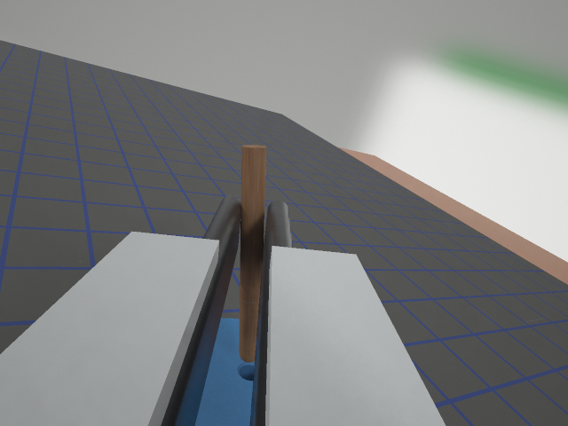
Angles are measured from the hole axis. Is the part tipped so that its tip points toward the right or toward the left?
Its tip points toward the right.
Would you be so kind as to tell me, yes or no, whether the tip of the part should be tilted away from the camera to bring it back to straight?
Yes
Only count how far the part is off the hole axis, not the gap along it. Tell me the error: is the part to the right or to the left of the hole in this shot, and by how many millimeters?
To the left, 1 millimeter
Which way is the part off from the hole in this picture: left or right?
left
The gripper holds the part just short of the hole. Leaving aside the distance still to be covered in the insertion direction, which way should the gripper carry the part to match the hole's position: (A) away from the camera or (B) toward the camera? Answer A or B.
A
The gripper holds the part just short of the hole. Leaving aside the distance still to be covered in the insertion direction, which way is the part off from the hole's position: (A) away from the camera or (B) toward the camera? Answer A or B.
B
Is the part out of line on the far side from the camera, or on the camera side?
On the camera side, 8 mm.
